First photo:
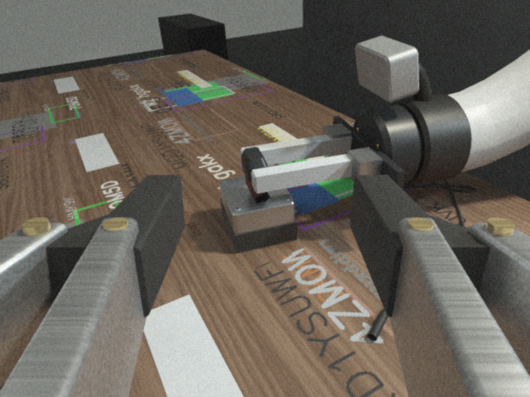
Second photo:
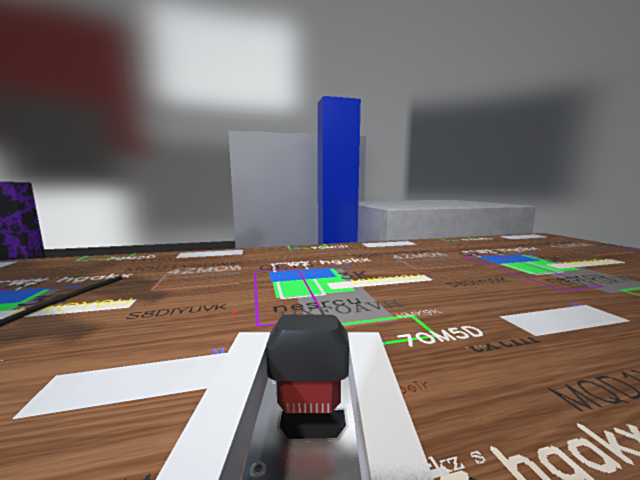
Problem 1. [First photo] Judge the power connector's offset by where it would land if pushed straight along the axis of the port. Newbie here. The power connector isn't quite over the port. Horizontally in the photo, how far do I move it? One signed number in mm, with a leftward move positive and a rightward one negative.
-3.0 mm

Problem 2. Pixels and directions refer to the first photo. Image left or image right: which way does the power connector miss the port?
Image left

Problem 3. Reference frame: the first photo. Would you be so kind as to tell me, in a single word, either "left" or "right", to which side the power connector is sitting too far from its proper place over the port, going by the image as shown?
left

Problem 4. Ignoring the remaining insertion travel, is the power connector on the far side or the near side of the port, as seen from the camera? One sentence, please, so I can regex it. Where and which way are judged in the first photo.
It is on the near side.

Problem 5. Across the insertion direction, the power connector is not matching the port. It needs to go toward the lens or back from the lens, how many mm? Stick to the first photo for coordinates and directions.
Back from the lens, 2.1 mm.

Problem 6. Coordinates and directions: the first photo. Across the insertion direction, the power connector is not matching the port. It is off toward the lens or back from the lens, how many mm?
Toward the lens, 2.1 mm.
